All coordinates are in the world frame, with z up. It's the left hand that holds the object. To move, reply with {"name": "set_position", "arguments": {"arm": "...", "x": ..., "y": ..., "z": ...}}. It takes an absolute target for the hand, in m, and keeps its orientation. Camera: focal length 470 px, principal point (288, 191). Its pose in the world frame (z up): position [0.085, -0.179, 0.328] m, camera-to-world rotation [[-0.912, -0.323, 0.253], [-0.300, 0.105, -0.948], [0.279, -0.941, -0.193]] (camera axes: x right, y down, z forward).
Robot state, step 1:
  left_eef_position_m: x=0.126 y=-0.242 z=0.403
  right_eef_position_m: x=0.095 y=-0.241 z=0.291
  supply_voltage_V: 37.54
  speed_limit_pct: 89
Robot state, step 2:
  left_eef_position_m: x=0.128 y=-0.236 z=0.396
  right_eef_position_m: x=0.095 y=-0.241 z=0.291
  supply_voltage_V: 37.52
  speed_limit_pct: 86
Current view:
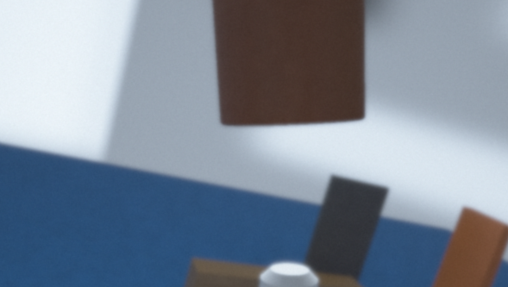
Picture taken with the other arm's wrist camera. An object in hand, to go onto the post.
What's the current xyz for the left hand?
x=0.128 y=-0.236 z=0.396
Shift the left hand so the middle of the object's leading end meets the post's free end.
{"name": "set_position", "arguments": {"arm": "left", "x": 0.122, "y": -0.233, "z": 0.377}}
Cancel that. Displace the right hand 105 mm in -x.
{"name": "set_position", "arguments": {"arm": "right", "x": -0.010, "y": -0.241, "z": 0.291}}
